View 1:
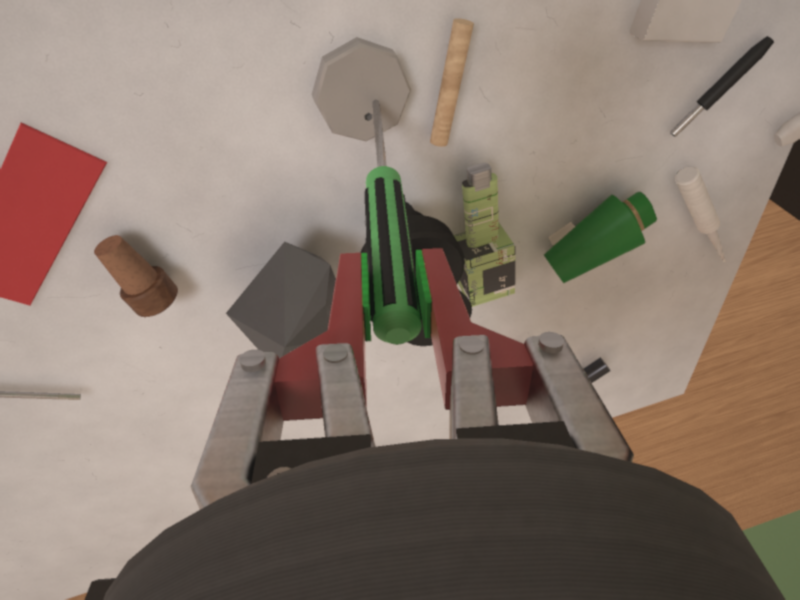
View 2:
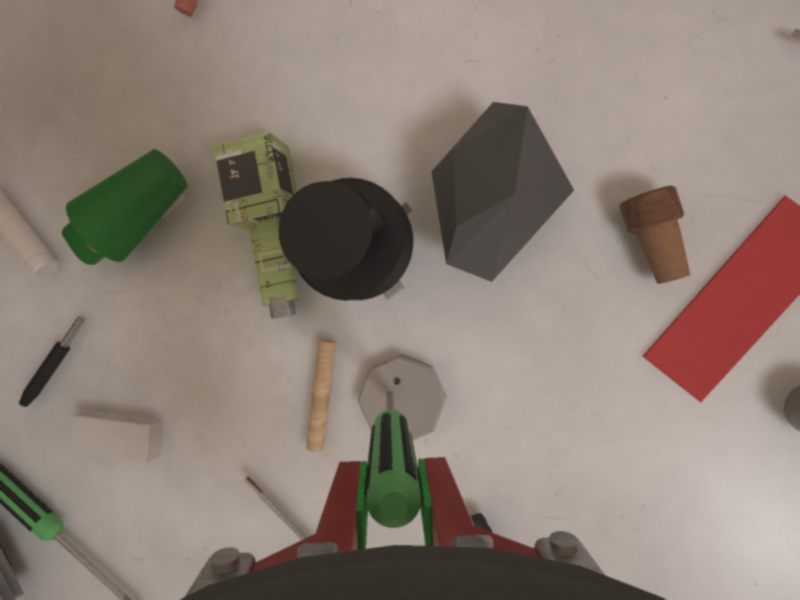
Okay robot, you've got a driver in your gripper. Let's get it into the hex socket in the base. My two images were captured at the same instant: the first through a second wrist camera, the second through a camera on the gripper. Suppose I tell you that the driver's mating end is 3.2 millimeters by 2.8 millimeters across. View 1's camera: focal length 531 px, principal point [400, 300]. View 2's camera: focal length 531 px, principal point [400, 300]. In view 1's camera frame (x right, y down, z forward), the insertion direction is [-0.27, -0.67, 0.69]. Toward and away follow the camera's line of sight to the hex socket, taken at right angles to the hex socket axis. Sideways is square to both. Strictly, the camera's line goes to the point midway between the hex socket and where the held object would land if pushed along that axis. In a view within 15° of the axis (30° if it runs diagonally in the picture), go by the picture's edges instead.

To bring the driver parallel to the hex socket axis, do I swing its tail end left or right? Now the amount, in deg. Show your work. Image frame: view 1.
Leading end at [376, 102]
50 mm back along its center line: [382, 167]
If it were straight, that would be at [411, 165]
The difference has a component of 26.9 px left
At about 3.04 px/mm, that's 26.9 / 3.04 = 8.8 mm
Its tail end leans asin(8.8 / 50) = 10° that way, so its leading end points right
Answer: right, 10 degrees

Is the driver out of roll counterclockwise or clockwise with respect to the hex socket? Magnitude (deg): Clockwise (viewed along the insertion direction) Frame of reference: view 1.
Can't tell exactly from this view: probably between 19 degrees clockwise and 13 degrees counterclockwise. I'd look again from closer, or from another side.

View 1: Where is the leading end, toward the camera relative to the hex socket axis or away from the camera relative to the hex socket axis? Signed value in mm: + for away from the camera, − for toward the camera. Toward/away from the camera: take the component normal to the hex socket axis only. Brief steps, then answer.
View 1: leading end at [376, 102], hex socket at [368, 116]
View 2: leading end at [389, 394], hex socket at [396, 381]
Let g be the gap along the axis, d the offset away from view 1's camera, and s the offset to the right in view 1
s ≈ 5.3 mm
In view 1 it looks -3.2 mm out along the axis: 0.46 g + 0.89 d - 0.02 s = -3.2
In view 2 it looks 2.3 mm across the axis (down is positive): -0.97 d - 0.26 s = 2.3
Solving: g = 0.6 mm, d = -3.8 mm
Answer: -3.8

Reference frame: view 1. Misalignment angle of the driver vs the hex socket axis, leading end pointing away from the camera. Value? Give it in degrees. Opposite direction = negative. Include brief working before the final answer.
Leading end at [376, 102]
50 mm back along its center line: [382, 167]
If it were straight, that would be at [411, 165]
The difference has a component of 10.9 px toward the camera
At about 2.59 px/mm, that's 10.9 / 2.59 = 4.2 mm
Its tail end leans asin(4.2 / 50) = 5° that way, so its leading end points away from the camera
Answer: 5
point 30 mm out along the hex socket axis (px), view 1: [387, 152]
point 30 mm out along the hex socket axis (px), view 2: [382, 393]
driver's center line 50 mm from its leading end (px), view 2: [390, 420]
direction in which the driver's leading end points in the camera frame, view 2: [-0.03, 0.00, 1.00]
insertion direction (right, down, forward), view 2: [0.17, -0.01, 0.99]
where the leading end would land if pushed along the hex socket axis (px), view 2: [390, 394]
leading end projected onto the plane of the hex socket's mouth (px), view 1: [375, 102]
